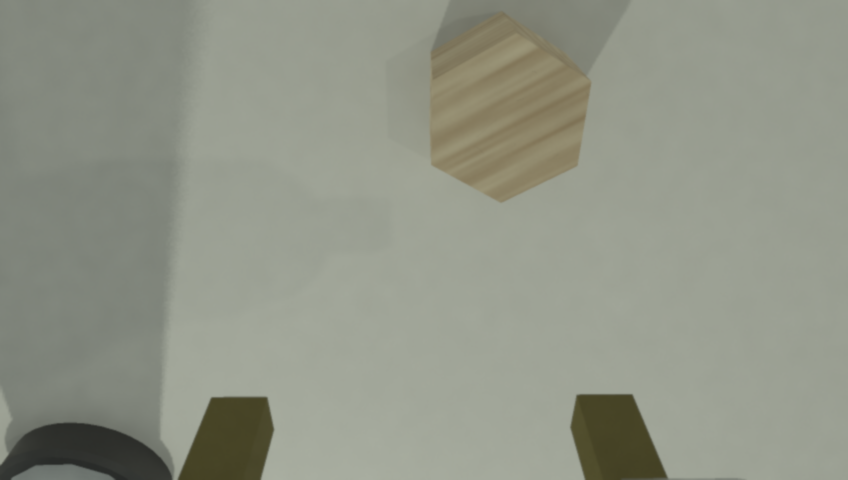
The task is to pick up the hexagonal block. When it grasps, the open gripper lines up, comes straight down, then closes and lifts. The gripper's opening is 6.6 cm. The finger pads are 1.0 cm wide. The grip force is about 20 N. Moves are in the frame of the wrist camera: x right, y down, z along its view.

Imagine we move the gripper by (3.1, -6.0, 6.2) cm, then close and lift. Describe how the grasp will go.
The fingers miss it, and close on air.

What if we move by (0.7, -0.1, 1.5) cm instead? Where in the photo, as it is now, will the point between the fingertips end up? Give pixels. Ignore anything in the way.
(451, 385)

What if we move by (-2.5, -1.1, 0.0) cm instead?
(309, 353)

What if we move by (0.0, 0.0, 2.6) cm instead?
(420, 377)

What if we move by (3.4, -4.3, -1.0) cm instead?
(589, 208)
